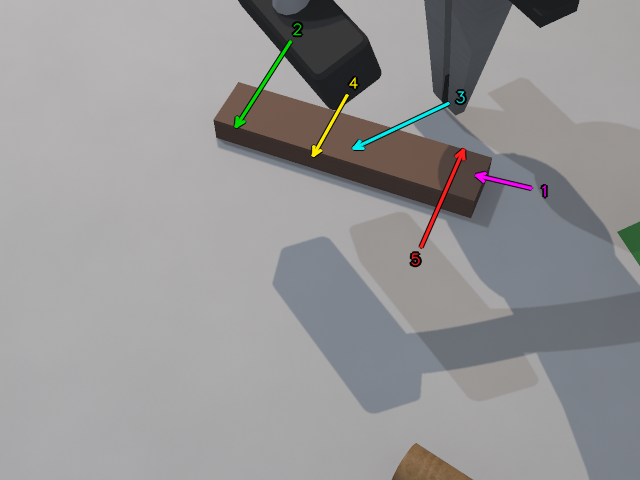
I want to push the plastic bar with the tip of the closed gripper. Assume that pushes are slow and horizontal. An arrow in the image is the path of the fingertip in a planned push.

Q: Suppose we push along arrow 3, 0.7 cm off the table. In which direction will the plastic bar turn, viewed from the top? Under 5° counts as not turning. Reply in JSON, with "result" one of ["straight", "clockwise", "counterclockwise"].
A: {"result": "clockwise"}
